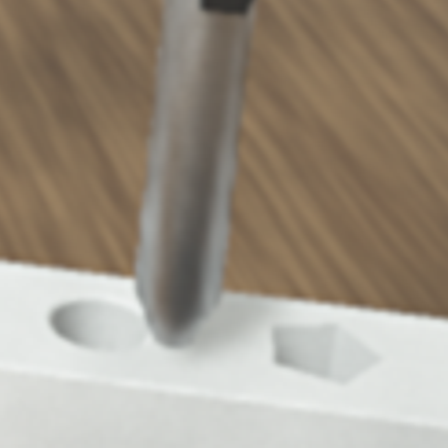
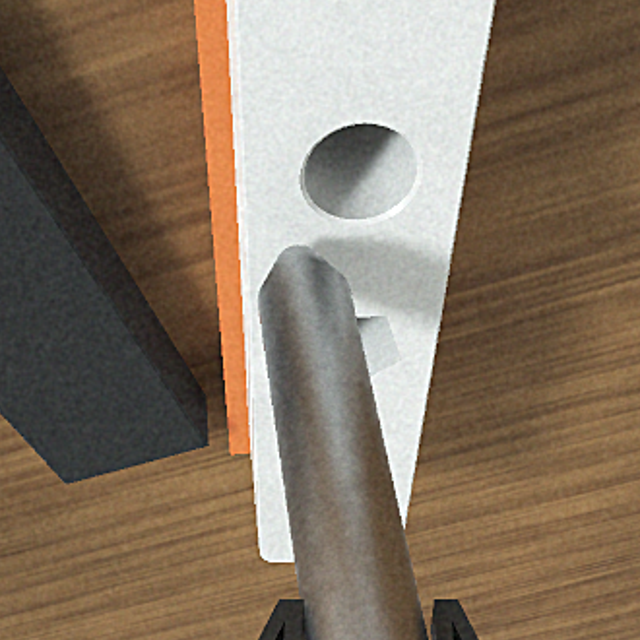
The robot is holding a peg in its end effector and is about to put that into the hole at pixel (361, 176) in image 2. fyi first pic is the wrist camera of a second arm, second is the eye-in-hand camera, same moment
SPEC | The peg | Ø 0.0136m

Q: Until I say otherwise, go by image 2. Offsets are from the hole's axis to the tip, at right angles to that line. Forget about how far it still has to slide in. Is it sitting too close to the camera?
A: No

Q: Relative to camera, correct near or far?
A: Near

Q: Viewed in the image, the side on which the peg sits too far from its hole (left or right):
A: Left

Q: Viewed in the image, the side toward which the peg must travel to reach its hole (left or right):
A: Right

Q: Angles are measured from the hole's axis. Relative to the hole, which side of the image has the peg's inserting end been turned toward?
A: Left

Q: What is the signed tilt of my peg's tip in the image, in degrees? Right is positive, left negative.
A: -2°
